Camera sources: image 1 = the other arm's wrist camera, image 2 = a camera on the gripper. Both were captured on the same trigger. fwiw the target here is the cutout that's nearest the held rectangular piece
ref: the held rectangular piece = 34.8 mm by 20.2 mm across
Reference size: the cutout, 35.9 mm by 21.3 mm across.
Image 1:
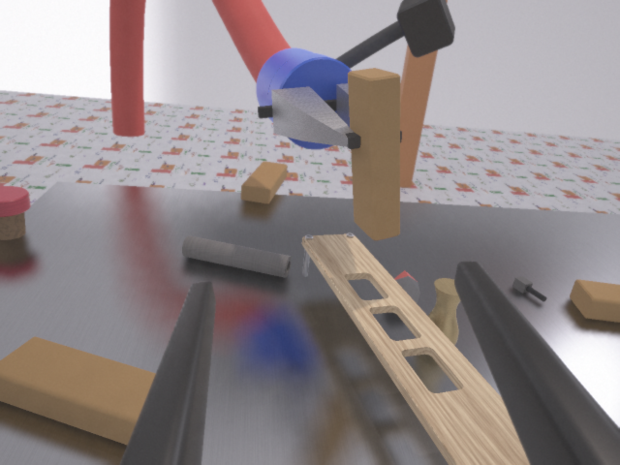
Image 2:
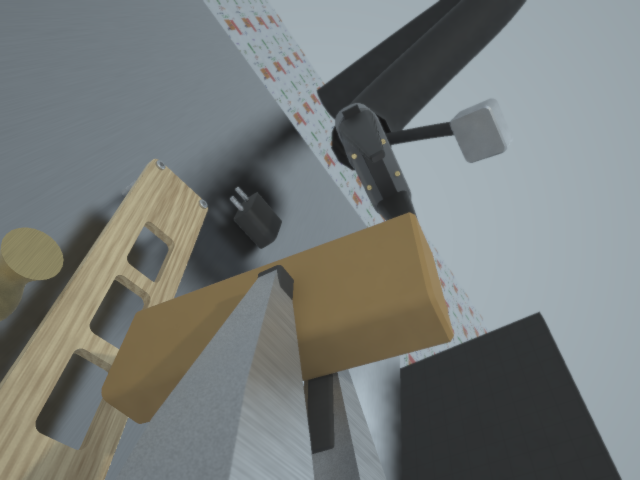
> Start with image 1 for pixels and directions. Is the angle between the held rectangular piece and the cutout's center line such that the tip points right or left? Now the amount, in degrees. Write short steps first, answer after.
Tip at [376, 228]
50 mm back along its center line: [374, 158]
If it were straight, that would be at [388, 157]
The difference has a component of 13.3 px left
At about 1.58 px/mm, that's 13.3 / 1.58 = 8.4 mm
Its tail end leans asin(8.4 / 50) = 10° that way, so its tip points right
Answer: 10° right
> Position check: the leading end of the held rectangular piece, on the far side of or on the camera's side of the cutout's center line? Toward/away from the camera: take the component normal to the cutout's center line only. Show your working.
Image 1: tip at [376, 228], cutout at [365, 285]
Image 2: tip at [138, 365], cutout at [80, 396]
Let g be the gap along the axis, d the offset away from image 1's camera, and s the offset to the right in image 1
s ≈ 0.4 mm
In image 1 it looks 39.7 mm out along the axis: 0.87 g + 0.49 d = 39.7
In image 2 it looks 18.6 mm out along the axis: 0.57 g - 0.82 d - 0.08 s = 18.6
Solving: g = 42.0 mm, d = 6.5 mm
Answer: far side
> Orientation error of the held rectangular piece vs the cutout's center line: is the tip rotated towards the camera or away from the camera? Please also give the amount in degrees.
4° away
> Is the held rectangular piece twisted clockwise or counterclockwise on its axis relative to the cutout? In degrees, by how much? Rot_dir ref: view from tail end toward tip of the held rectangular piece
1° counterclockwise
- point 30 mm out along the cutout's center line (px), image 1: [372, 248]
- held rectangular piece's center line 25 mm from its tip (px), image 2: [198, 346]
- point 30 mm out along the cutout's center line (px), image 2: [129, 369]
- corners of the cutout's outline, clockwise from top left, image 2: [77, 345], [120, 370], [84, 453], [30, 428]
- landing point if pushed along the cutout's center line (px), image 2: [66, 405]
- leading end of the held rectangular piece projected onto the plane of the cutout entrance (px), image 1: [367, 281]
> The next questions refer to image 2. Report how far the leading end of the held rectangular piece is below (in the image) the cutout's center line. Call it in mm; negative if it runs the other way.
0.2
